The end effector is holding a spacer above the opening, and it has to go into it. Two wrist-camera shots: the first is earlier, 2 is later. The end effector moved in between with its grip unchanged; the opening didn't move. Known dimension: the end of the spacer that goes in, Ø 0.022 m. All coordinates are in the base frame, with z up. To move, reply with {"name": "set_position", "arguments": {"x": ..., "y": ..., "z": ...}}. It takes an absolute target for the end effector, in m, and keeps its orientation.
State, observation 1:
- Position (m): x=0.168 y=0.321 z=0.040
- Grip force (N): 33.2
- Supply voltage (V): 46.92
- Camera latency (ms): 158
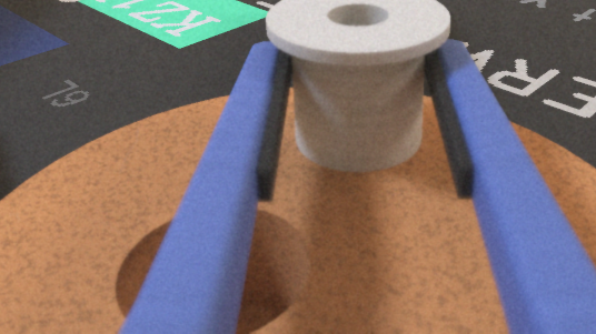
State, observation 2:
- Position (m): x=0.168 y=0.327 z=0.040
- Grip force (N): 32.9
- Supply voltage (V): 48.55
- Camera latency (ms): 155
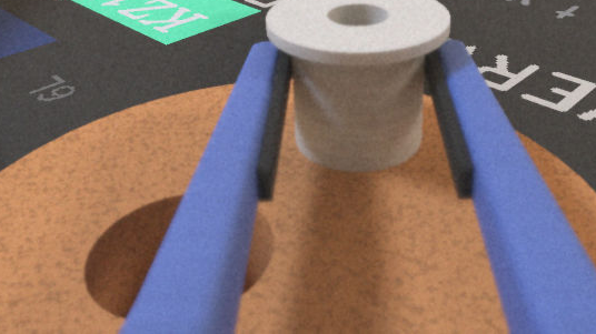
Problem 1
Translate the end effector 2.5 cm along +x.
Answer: {"name": "set_position", "arguments": {"x": 0.193, "y": 0.327, "z": 0.040}}
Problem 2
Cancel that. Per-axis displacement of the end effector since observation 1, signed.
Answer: x=0.000 y=0.006 z=0.000
